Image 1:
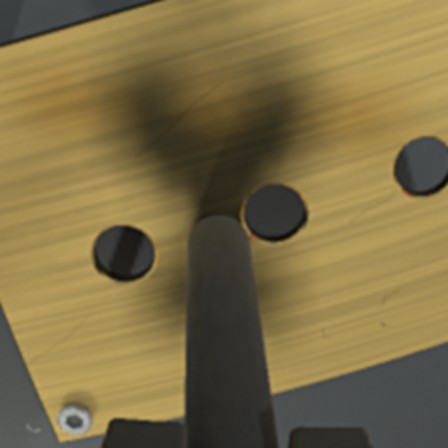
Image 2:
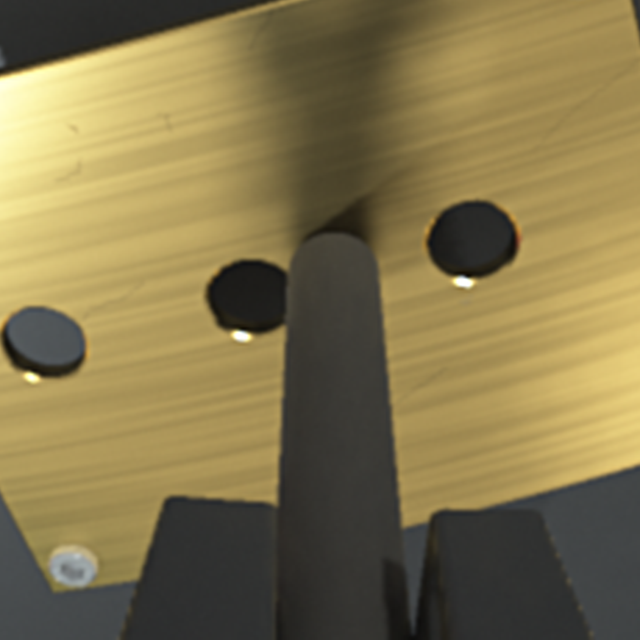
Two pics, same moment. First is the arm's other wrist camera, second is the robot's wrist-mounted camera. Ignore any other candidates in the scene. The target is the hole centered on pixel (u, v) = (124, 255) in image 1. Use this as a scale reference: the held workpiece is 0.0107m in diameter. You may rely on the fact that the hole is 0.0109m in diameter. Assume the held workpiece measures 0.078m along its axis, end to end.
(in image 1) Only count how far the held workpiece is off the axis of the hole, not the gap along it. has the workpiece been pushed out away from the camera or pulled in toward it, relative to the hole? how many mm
pulled in toward the camera, 4.5 mm

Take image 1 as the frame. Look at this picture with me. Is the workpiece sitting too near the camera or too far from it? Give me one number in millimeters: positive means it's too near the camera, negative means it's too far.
+4.5 mm

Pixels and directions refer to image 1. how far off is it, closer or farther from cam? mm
closer, 4.5 mm

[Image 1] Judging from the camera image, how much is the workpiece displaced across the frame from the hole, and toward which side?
16.0 mm toward the right

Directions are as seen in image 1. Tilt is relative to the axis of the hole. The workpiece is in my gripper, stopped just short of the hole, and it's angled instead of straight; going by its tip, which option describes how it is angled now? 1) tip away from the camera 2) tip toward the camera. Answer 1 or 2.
2

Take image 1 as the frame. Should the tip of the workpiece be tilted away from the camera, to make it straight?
Yes
